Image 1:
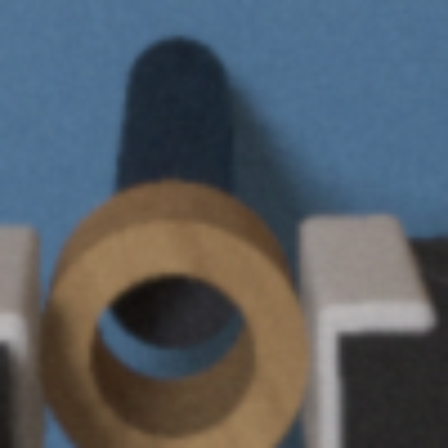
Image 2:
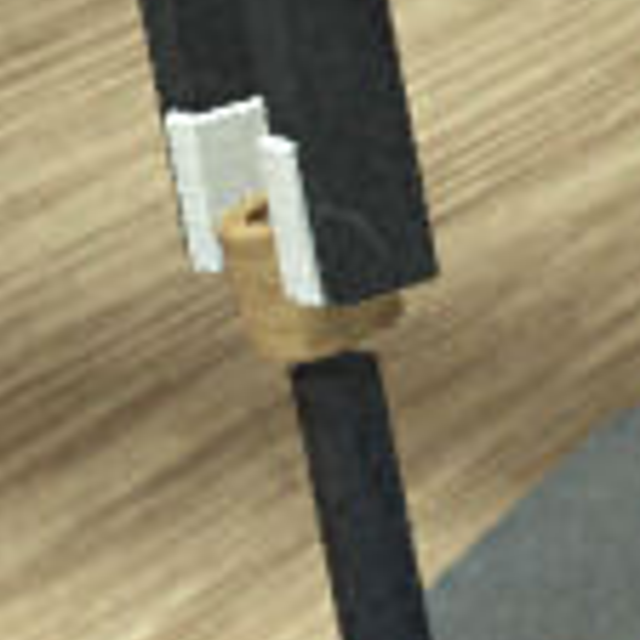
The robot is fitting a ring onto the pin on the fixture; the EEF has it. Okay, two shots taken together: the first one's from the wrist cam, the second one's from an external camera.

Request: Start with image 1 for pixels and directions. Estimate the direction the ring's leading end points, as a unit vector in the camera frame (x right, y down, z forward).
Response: [0.01, -0.03, 1.00]
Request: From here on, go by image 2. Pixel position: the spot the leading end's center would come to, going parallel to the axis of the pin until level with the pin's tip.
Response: (336, 364)
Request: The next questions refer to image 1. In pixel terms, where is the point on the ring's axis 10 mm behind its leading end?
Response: (172, 336)
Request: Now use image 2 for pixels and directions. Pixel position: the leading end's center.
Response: (329, 331)
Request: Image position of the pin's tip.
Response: (334, 364)
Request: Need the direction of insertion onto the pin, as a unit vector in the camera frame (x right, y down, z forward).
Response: [0.18, 0.97, 0.13]
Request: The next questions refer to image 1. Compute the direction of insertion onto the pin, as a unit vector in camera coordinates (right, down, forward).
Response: [0.03, -0.14, 0.99]
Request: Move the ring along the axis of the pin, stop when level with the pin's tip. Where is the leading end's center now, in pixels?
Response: (172, 286)
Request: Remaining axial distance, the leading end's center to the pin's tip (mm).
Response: 3.9 mm
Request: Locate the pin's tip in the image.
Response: (171, 282)
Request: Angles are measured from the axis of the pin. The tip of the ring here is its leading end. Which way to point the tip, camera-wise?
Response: Toward the camera.
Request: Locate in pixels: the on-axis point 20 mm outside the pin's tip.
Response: (168, 381)
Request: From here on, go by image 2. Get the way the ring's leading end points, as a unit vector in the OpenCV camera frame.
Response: [0.29, 0.95, 0.16]
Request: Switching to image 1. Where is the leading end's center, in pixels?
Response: (171, 303)
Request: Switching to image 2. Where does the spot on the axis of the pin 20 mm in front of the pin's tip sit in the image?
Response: (301, 194)
